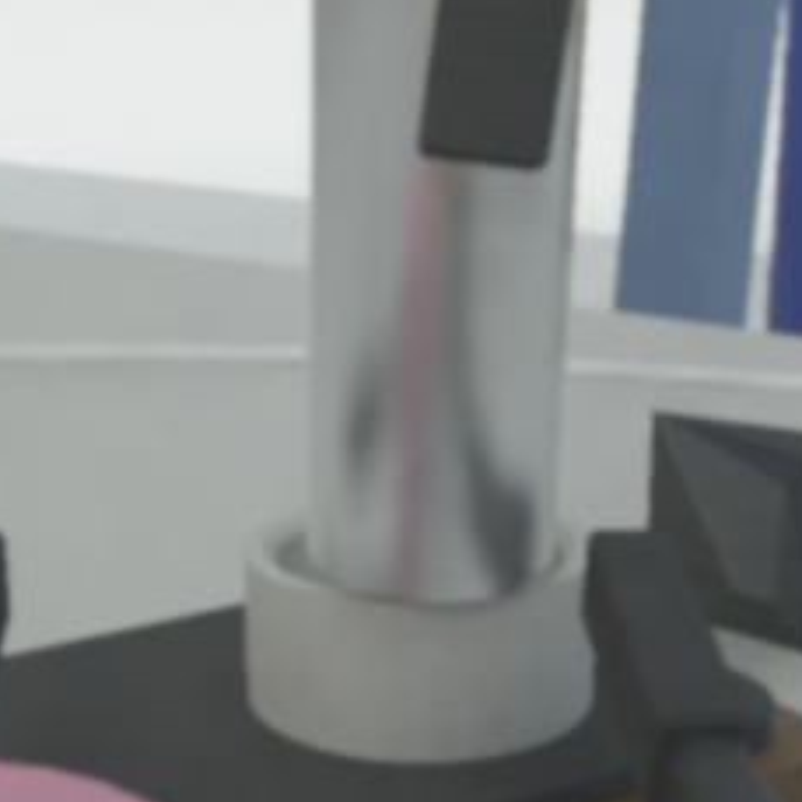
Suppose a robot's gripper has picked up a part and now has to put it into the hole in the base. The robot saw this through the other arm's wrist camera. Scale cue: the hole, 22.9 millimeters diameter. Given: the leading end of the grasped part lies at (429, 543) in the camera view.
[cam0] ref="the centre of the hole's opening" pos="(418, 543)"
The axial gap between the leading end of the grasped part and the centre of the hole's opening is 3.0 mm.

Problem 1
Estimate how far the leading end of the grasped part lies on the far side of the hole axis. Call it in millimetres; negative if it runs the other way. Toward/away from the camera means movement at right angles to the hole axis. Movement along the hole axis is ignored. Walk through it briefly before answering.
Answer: Tip at (429, 543), hole at (418, 543)
Gap along the axis ≈ 3.0 mm
Pushed straight in, it lands at (429, 582)
Its miss has a component of 39.1 px towards the camera
Scale that way ≈ 4.27 px/mm
Offset = 39.1 / 4.27 = 9.2 mm
So: -9.2
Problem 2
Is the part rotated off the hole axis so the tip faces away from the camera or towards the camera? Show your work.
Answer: If it were straight, the part would be seen about 72° from end-on
It's seen about 64° from end-on
Its rear end leans 72 - 64 = 8° towards the camera, so its tip points away from the camera
So: away
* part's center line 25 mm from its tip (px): (441, 212)
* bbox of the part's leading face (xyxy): [307, 492, 552, 601]
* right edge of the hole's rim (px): (564, 543)
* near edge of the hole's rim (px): (418, 593)
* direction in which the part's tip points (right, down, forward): [0.00, 0.91, 0.41]
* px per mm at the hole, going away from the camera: 4.0
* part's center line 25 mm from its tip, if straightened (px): (429, 202)
